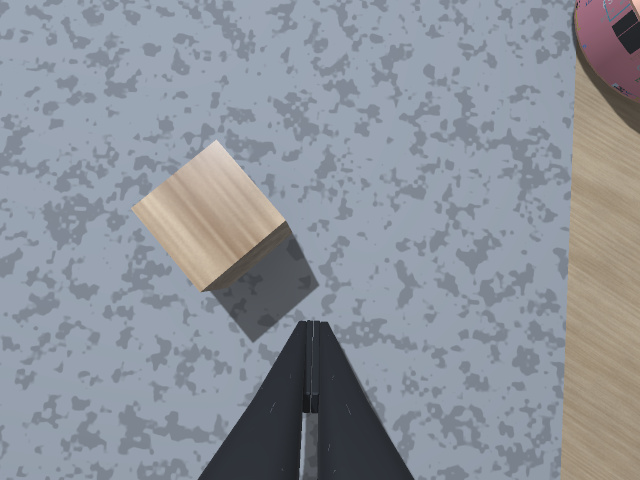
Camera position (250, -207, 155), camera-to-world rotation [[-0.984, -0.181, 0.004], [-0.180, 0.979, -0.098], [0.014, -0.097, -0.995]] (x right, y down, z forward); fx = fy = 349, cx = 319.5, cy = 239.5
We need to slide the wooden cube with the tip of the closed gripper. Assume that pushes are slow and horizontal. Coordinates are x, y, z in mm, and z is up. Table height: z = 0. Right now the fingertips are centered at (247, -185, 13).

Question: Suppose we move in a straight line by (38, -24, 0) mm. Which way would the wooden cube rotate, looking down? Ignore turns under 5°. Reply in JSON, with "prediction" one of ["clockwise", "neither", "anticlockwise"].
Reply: {"prediction": "clockwise"}

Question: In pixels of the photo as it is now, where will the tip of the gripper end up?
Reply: (231, 251)

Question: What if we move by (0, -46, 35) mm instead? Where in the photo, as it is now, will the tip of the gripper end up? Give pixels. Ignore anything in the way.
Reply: (339, 197)
